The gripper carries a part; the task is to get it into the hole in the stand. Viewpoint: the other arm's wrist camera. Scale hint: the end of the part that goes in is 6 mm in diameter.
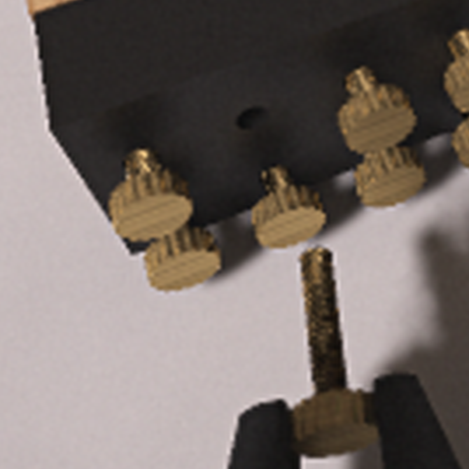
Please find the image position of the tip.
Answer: [315, 254]
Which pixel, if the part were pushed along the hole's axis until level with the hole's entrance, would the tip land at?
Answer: [269, 116]
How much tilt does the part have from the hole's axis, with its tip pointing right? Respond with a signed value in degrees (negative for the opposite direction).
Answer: +11
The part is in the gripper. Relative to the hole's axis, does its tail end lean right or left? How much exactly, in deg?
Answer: left, 11°
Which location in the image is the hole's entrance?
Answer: [252, 118]
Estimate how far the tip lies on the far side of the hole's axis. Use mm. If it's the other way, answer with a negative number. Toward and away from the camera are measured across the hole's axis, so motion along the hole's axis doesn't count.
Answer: +1.5
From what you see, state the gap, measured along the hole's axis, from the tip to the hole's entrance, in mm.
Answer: 31.8 mm
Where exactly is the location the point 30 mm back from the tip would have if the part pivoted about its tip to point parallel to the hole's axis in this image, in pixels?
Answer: [369, 417]
